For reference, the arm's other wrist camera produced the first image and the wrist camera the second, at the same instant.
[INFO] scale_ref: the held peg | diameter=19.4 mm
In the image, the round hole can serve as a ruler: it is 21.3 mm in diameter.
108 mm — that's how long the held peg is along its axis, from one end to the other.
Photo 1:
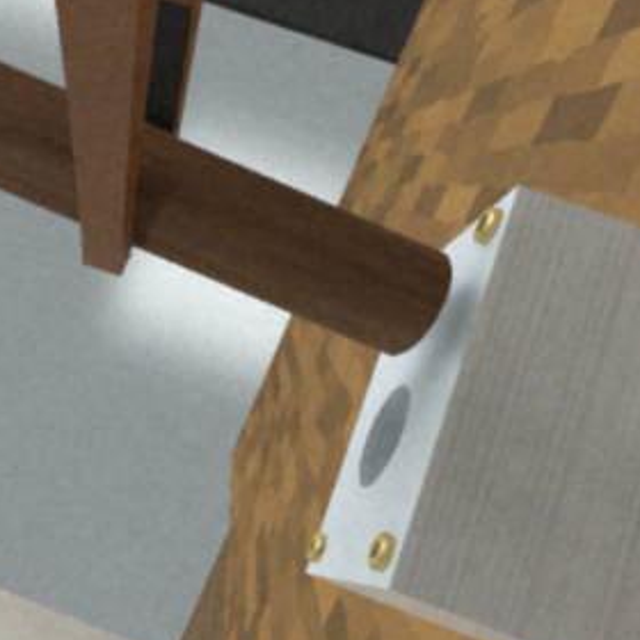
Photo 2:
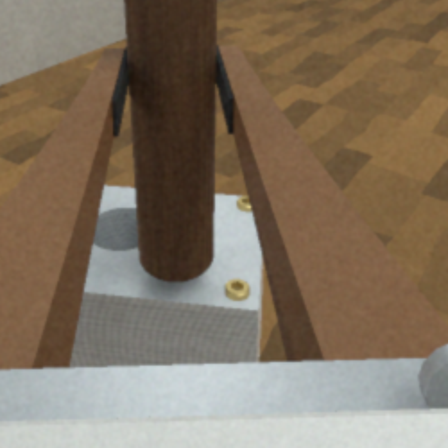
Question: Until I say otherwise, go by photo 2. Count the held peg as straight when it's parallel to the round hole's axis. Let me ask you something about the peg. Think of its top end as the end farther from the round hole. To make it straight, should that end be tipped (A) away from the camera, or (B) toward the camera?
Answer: A

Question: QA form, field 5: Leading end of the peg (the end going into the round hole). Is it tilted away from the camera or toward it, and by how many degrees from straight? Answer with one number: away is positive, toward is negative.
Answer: 6°

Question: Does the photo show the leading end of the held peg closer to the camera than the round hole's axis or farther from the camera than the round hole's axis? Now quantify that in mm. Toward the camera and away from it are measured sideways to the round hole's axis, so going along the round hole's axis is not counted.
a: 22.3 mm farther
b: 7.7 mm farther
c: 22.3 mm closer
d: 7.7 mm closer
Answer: c

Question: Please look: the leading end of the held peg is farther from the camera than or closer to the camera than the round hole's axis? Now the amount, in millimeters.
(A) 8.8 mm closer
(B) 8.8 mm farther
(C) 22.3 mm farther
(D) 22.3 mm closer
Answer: D
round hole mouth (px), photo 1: (383, 435)
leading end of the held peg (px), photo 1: (422, 307)
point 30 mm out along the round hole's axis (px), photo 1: (235, 381)
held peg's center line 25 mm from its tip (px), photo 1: (290, 251)
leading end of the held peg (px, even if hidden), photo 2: (176, 256)
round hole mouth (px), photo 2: (122, 227)
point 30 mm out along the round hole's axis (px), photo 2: (117, 136)
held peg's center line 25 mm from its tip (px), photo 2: (174, 177)
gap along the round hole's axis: 5.8 mm
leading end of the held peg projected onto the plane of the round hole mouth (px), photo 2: (176, 275)
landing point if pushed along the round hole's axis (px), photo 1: (454, 319)

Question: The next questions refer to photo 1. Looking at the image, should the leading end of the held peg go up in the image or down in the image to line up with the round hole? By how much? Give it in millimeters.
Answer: 24.1 mm down

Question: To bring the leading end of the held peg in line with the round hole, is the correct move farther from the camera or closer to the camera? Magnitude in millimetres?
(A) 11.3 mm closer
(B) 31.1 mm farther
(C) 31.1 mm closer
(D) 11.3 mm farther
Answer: D
